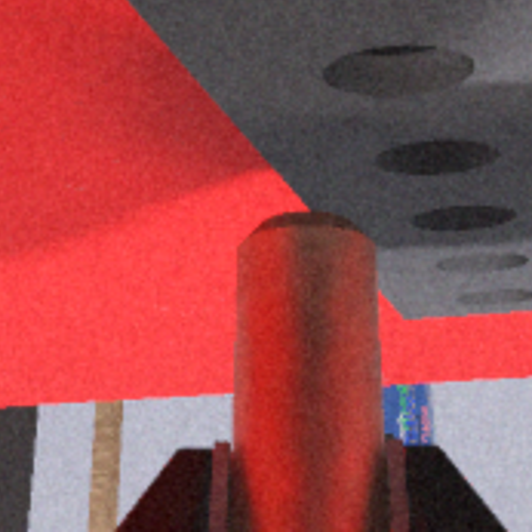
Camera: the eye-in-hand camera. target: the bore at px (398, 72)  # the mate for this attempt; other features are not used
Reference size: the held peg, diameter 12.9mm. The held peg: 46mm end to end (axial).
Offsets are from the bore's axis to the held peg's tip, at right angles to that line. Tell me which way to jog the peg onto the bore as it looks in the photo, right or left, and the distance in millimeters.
Right, 9 millimeters
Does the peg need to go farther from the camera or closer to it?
Closer to the camera, by 6 mm.
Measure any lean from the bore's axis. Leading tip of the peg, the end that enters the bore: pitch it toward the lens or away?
Toward the lens
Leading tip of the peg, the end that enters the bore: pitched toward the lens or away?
Away
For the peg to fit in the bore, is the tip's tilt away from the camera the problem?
Yes
